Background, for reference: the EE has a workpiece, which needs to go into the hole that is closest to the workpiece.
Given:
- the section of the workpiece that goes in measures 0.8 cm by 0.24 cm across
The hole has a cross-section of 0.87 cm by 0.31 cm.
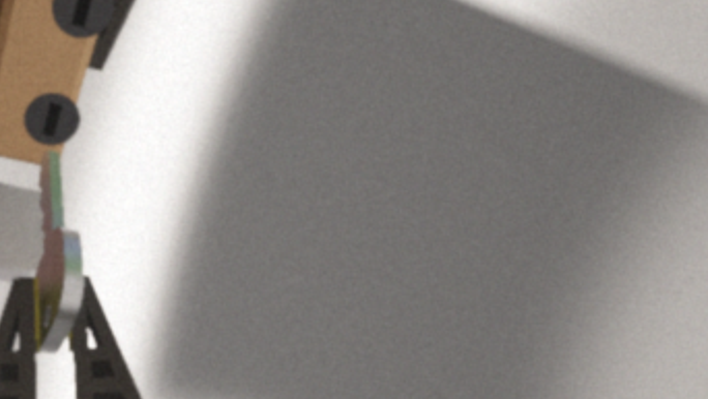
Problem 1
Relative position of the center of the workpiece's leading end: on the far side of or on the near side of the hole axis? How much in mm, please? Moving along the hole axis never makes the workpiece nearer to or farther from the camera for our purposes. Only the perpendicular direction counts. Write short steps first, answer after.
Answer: Tip at [48, 156], hole at [52, 119]
Gap along the axis ≈ 26.3 mm
Pushed straight in, it lands at [45, 104]
Its miss has a component of 16.0 px to the near side
Scale that way ≈ 3.84 px/mm
Offset = 16.0 / 3.84 = 4.2 mm
=> 4.2 mm to the near side

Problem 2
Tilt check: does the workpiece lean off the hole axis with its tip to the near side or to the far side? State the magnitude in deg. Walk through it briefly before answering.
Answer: If it were straight, the workpiece would be seen about 28° from end-on
It's seen about 39° from end-on
Its back end leans 39 - 28 = 11° to the far side, so its tip points to the near side
=> 11° to the near side

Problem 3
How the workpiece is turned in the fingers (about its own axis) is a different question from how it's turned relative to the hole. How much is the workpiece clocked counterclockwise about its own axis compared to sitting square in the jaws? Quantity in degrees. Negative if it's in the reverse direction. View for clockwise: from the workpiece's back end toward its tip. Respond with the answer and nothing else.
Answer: -19
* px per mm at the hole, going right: 4.1
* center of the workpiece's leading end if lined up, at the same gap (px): [55, 173]
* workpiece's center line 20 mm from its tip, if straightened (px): [50, 206]
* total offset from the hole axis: 4.4 mm
